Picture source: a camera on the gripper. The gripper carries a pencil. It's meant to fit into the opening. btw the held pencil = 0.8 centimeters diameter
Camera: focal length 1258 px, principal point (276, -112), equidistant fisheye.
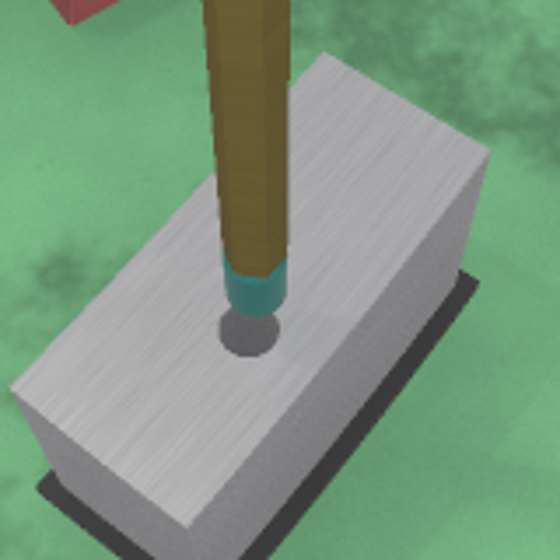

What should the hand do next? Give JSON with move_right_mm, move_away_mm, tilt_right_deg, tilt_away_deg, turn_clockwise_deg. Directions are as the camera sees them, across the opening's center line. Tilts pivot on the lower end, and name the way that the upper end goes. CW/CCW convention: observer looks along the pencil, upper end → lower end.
{"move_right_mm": -1.2, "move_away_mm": 0.0, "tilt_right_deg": 0, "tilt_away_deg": 0, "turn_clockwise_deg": 0}

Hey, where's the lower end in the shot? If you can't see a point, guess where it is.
(256, 292)

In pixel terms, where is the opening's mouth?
(248, 329)

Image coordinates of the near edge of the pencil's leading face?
(257, 313)

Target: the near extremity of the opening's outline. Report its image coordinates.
(250, 357)

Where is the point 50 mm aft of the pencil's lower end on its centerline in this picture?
(248, 72)

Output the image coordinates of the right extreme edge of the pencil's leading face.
(279, 291)

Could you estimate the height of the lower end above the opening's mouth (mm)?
12.2 mm

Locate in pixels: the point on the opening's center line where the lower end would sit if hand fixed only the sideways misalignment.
(246, 292)

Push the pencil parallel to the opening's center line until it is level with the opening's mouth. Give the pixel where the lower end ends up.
(257, 329)
